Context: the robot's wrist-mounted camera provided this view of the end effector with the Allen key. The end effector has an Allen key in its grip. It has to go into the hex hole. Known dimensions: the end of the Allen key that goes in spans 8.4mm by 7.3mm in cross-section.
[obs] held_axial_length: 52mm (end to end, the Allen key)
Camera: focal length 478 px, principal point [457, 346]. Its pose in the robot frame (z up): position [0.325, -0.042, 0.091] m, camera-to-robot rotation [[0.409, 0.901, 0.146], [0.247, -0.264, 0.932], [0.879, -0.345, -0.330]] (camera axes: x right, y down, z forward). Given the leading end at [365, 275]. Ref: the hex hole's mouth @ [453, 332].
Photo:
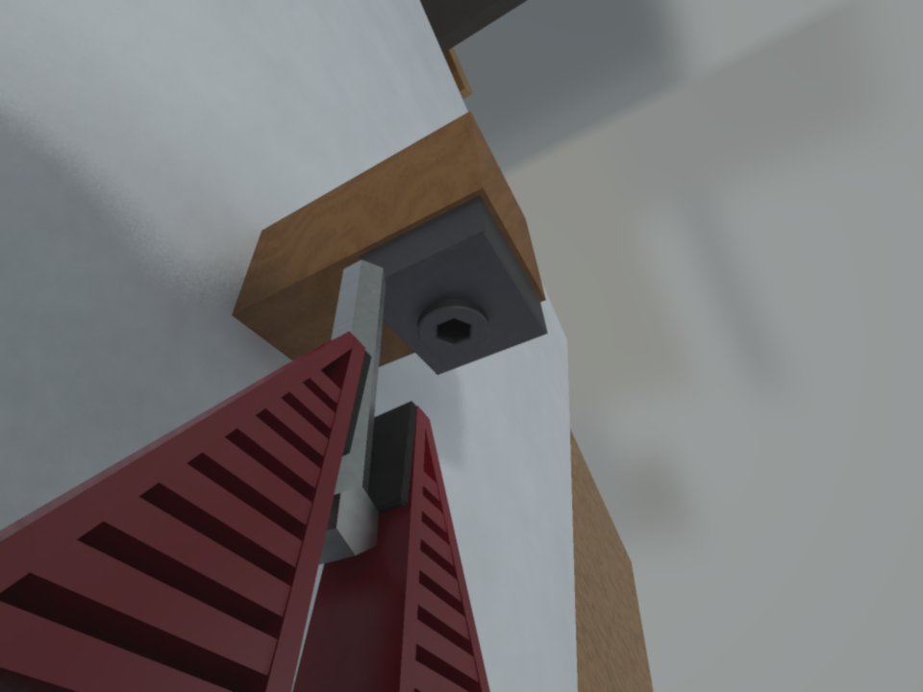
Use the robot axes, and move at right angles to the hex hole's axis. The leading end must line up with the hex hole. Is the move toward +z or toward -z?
+z

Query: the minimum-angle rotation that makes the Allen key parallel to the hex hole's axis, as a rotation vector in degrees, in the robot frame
[0, 0, 1]

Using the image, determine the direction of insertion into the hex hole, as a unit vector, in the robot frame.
[-0.61, 0.79, 0.00]

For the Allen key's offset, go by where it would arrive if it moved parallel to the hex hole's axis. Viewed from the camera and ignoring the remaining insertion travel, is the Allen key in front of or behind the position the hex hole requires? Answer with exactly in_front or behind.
in_front

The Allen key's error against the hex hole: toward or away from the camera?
Toward

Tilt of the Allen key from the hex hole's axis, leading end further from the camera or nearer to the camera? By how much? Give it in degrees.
0°

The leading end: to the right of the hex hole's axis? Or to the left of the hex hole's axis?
Left

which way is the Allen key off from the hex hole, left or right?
left

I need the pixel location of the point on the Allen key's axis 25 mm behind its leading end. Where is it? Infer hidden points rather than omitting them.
[351, 380]

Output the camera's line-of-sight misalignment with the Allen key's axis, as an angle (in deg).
41

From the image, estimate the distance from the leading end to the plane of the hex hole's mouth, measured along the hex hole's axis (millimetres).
5

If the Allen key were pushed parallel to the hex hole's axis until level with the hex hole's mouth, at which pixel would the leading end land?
[367, 259]
